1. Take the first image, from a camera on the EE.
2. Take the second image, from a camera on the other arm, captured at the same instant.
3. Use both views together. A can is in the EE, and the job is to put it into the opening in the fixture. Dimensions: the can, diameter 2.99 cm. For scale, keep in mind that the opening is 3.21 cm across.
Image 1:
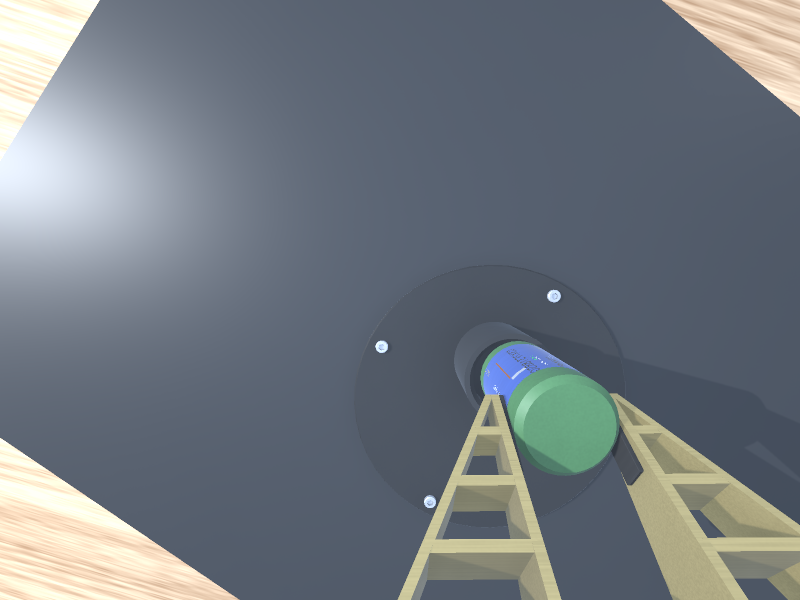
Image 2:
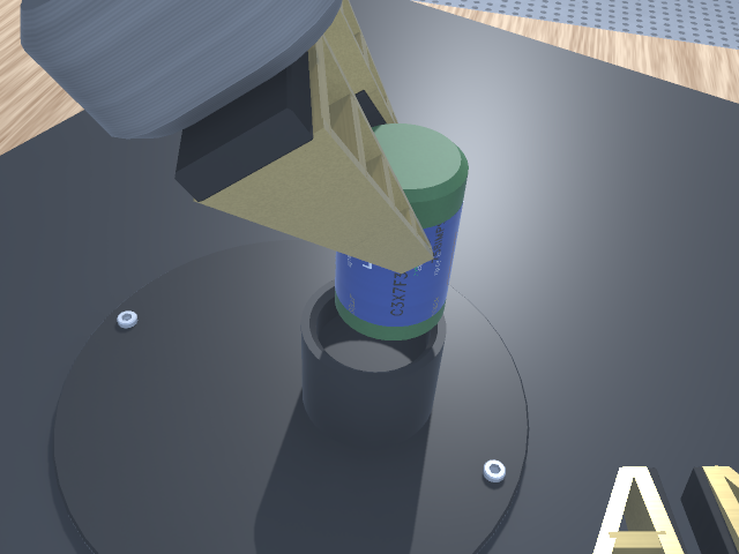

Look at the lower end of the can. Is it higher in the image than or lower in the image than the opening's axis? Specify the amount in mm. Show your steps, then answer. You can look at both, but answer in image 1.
Leading end at (515, 375), opening at (511, 379)
Gap along the axis ≈ 6.9 mm
Pushed straight in, it lands at (510, 370)
Its miss has a component of 8.8 px up in the image
Scale that way ≈ 2.27 px/mm
Offset = 8.8 / 2.27 = 3.9 mm
So: 3.9 mm higher
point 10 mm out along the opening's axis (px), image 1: (518, 387)
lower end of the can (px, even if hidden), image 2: (389, 304)
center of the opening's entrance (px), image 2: (373, 322)
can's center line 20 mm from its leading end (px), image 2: (394, 249)
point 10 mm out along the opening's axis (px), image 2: (375, 297)
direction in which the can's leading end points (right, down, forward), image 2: [-0.05, 0.72, 0.69]
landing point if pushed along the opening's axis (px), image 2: (387, 321)
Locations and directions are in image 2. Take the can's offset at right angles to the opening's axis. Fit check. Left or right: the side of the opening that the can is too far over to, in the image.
Right
